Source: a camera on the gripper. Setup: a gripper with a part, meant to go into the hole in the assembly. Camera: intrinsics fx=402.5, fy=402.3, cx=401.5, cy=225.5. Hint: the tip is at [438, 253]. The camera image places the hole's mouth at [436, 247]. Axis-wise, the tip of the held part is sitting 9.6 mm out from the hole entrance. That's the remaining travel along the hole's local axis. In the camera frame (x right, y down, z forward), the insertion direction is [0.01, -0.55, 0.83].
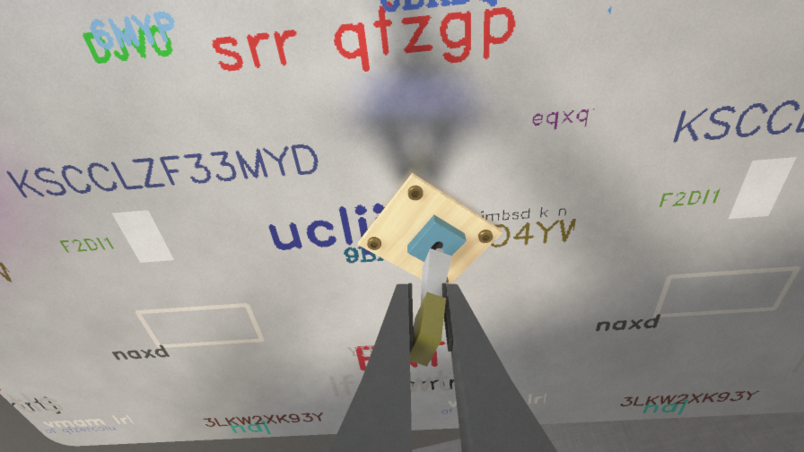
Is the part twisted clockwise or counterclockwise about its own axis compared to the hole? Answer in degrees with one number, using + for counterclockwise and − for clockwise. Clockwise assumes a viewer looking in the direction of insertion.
18

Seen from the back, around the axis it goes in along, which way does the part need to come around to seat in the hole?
Clockwise
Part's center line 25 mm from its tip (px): [432, 293]
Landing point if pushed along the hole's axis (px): [436, 240]

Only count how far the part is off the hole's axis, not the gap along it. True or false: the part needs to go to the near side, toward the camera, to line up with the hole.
False

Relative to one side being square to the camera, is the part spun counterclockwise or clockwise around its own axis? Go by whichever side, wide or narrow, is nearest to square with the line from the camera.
Clockwise
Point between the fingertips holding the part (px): [426, 288]

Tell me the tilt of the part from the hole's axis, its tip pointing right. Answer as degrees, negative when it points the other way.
9
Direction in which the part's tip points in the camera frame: [0.16, -0.52, 0.84]
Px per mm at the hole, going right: 2.3

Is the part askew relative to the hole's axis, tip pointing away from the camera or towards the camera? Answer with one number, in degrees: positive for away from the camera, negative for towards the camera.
3

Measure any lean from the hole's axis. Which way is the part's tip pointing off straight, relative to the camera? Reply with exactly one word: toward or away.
away
